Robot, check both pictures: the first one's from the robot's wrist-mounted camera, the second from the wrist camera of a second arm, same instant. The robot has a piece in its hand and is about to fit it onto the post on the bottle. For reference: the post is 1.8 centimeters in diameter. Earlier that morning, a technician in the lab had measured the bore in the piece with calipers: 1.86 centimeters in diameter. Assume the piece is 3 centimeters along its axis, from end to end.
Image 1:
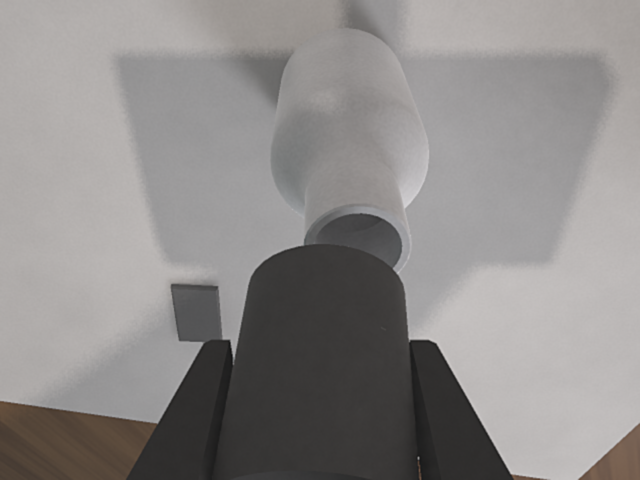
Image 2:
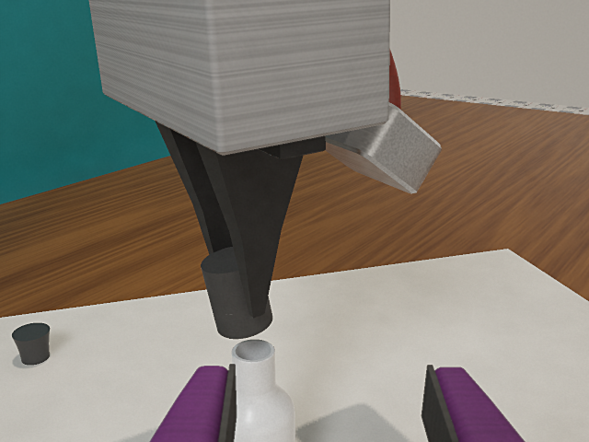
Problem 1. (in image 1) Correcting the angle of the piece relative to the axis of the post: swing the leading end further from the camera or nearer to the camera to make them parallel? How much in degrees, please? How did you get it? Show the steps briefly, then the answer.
If it were straight, the piece would be seen about 43° from end-on
It's seen about 52° from end-on
Its back end leans 52 - 43 = 9° further from the camera, so its leading end points nearer to the camera
Answer: 9 deg further
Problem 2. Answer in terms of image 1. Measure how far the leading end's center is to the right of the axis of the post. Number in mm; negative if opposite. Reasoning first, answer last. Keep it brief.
Leading end at [326, 296], post at [357, 250]
Gap along the axis ≈ 10.3 mm
Pushed straight on, it lands at [325, 253]
Its miss has a component of 32.1 px to the left
Scale that way ≈ 6.03 px/mm
Offset = 32.1 / 6.03 = 5.3 mm
Answer: -5.3
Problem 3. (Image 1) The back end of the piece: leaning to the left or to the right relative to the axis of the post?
left
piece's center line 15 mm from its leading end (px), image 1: [321, 387]
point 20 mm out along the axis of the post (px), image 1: [366, 342]
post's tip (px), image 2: [253, 350]
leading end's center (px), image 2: [245, 323]
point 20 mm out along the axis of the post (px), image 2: [251, 307]
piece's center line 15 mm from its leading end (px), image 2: [237, 291]
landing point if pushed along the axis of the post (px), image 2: [246, 344]
